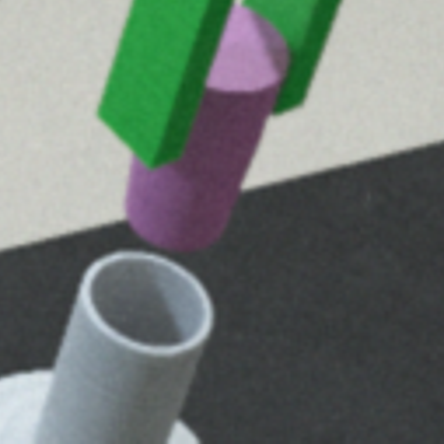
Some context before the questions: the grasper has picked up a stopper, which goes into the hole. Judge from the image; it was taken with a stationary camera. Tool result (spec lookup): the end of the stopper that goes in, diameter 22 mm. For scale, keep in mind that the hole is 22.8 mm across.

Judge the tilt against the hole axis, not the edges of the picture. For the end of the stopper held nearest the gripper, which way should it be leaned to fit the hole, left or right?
right

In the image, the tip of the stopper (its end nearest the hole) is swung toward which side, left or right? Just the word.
right

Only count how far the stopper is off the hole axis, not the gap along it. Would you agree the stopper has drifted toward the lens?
Yes

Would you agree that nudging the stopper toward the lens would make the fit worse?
Yes
